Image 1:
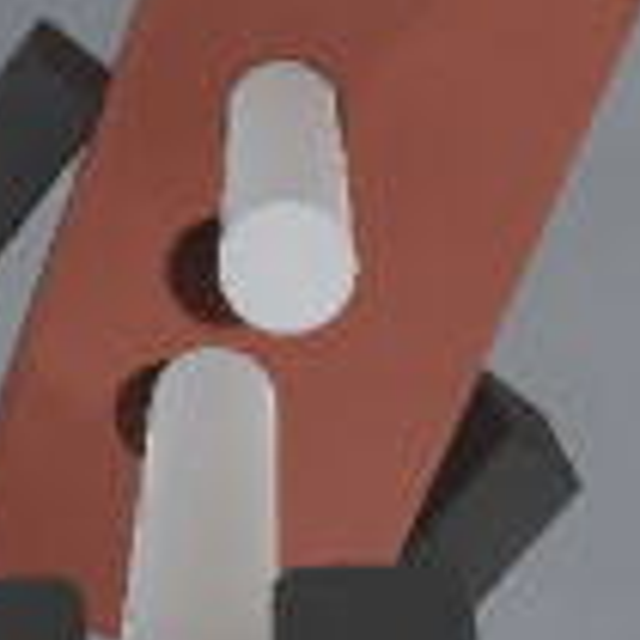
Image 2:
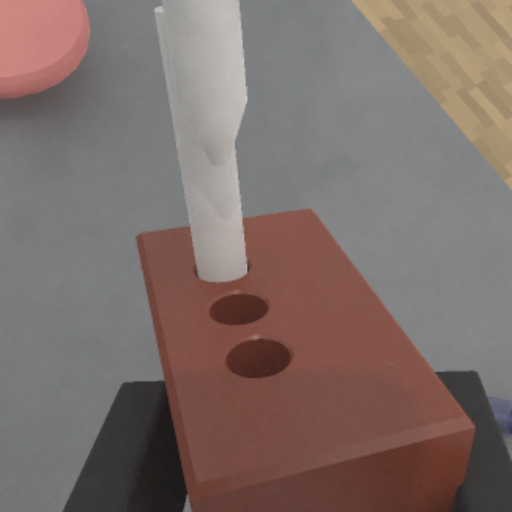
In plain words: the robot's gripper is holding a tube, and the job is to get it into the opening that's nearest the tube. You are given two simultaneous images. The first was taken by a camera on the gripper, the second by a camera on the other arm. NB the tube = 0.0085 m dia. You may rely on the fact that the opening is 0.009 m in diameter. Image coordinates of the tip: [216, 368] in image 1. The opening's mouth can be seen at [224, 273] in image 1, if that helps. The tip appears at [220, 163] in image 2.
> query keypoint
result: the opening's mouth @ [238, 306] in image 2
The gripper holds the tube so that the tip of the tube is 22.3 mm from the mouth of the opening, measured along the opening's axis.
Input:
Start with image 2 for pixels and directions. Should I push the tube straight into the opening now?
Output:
Yes. It's lined up and straight, so push it straight in.
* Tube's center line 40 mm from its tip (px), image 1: [201, 618]
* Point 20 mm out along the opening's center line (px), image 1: [219, 358]
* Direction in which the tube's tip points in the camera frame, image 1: [0.01, -0.43, 0.90]
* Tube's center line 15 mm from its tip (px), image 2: [204, 32]
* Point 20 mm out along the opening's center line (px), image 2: [223, 180]
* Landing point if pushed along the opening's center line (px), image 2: [237, 307]
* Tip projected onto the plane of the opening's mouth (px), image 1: [222, 273]
